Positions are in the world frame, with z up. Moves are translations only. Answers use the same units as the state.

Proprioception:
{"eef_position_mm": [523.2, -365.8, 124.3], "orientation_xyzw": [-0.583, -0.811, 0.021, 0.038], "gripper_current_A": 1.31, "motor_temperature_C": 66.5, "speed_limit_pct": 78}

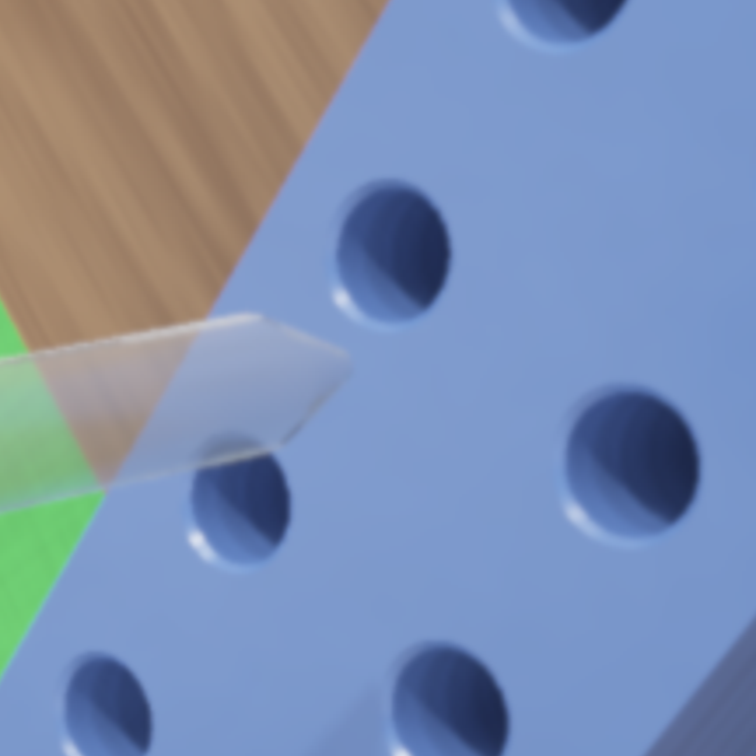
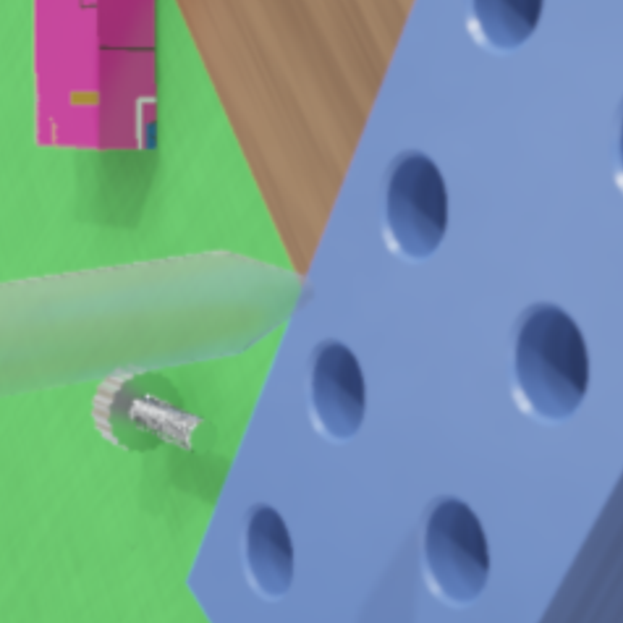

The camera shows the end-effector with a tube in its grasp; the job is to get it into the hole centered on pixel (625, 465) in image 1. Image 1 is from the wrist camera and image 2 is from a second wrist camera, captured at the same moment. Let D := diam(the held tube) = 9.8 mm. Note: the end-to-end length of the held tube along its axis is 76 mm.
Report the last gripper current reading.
1.31 A

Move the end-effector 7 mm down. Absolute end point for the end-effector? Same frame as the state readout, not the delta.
[523.2, -365.8, 117.3]
